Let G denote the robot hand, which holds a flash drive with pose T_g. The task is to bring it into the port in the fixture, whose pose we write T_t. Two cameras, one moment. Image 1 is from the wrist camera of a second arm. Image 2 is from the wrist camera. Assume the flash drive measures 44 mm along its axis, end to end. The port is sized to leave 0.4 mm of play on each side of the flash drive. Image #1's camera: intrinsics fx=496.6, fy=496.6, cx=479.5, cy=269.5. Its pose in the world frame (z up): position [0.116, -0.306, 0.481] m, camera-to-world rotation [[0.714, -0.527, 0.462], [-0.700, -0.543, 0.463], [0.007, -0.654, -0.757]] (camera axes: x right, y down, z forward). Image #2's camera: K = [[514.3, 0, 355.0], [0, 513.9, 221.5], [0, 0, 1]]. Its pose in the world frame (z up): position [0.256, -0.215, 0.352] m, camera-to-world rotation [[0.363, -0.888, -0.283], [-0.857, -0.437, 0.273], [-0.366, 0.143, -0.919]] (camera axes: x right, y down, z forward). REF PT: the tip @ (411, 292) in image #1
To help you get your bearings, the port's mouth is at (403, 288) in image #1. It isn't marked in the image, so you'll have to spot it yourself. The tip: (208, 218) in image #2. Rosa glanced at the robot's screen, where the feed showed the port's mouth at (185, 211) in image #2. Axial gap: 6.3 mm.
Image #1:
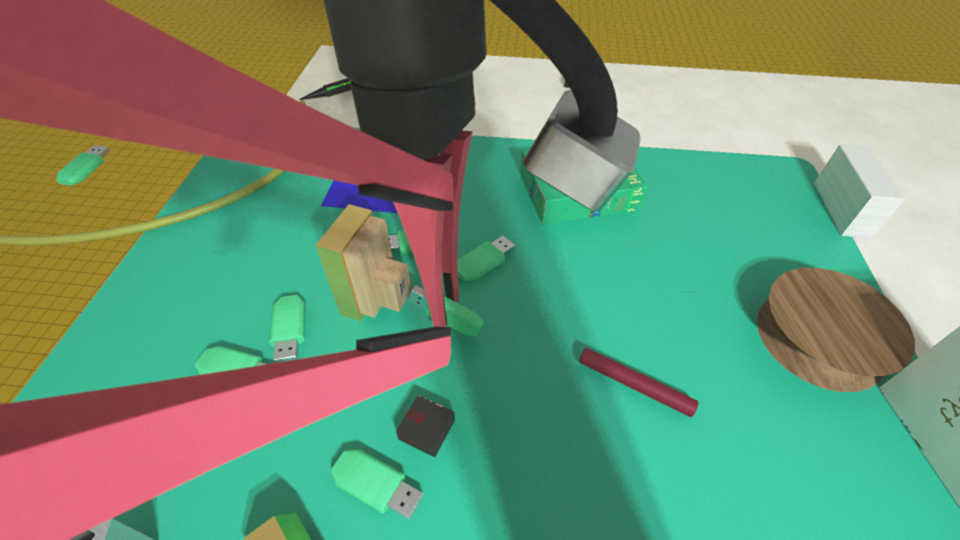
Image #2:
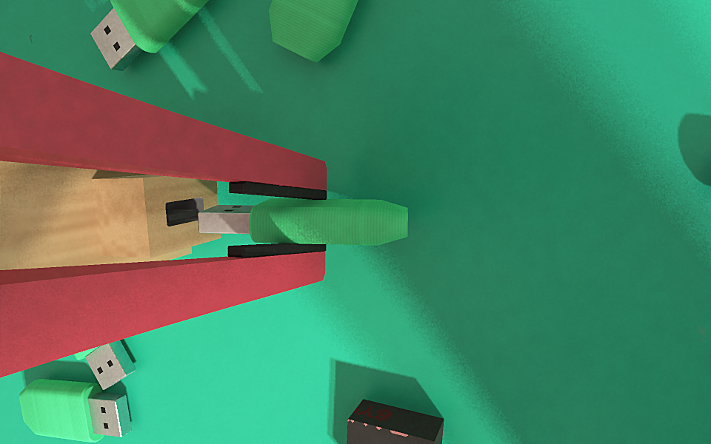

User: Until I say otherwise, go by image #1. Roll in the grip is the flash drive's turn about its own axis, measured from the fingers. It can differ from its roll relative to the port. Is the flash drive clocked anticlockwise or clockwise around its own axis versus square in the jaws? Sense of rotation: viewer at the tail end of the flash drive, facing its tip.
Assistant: Anticlockwise
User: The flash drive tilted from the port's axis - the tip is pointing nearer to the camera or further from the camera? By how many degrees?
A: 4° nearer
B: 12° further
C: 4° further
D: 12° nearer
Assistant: D
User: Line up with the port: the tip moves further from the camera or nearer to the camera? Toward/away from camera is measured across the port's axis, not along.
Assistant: Further
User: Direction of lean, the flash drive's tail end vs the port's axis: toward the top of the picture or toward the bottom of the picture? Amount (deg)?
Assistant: Down, 11°
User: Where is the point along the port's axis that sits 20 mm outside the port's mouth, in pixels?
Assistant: (435, 298)
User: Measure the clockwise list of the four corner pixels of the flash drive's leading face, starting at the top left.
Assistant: (415, 284), (412, 295), (408, 300), (411, 290)
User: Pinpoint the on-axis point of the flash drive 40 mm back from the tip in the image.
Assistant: (474, 325)
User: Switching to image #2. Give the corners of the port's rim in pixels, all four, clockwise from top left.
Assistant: (165, 202), (203, 196), (204, 218), (167, 227)
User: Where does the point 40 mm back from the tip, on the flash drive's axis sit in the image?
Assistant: (388, 221)
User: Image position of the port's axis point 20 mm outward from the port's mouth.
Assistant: (262, 212)
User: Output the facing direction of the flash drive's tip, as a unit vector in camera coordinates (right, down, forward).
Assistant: [-1.00, -0.02, 0.09]
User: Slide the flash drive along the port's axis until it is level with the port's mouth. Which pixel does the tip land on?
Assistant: (185, 217)
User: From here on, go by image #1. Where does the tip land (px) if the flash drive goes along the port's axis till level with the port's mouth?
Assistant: (401, 289)
